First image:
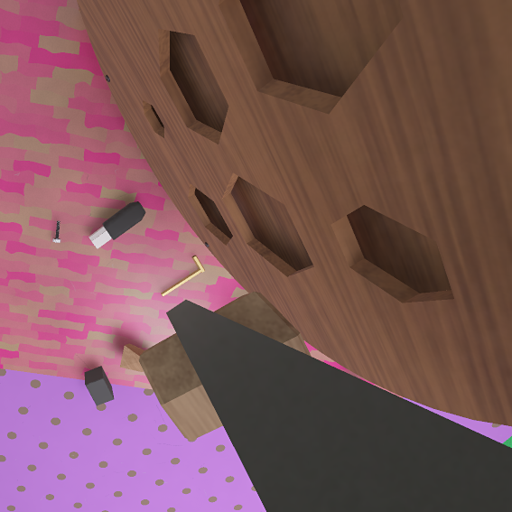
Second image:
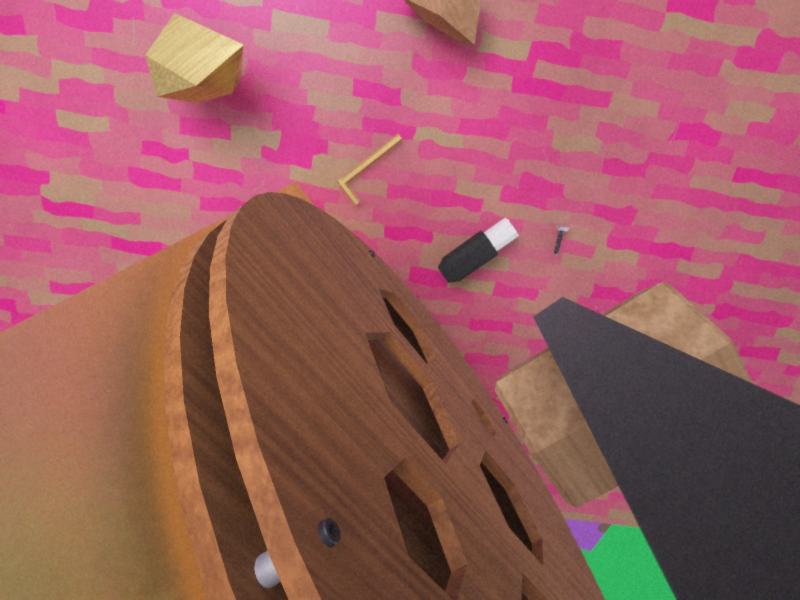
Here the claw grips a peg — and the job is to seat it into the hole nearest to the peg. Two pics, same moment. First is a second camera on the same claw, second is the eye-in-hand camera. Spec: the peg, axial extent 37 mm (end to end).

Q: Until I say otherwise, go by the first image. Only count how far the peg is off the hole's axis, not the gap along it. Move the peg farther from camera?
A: No

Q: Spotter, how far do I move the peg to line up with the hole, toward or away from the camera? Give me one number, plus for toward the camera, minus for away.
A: +4 mm

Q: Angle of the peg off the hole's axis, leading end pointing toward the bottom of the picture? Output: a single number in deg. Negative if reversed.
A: 2

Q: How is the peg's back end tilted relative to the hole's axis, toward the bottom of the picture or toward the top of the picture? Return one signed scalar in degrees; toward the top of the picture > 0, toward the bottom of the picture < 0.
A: 2
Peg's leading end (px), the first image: (280, 331)
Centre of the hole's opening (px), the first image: (384, 256)
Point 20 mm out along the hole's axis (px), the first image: (307, 301)
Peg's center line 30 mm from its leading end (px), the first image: (183, 381)
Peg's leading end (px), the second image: (529, 437)
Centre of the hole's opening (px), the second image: (427, 522)
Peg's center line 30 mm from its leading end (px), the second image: (663, 360)
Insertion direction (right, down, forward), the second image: [-0.80, 0.57, 0.19]
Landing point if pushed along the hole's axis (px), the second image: (414, 506)
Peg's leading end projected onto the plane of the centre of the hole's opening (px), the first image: (386, 270)

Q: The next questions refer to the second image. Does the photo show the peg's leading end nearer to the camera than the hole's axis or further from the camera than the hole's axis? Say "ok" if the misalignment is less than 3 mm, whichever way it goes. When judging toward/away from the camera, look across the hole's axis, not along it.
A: ok

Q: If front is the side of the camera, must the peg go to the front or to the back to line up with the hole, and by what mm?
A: To the back, 2 mm.
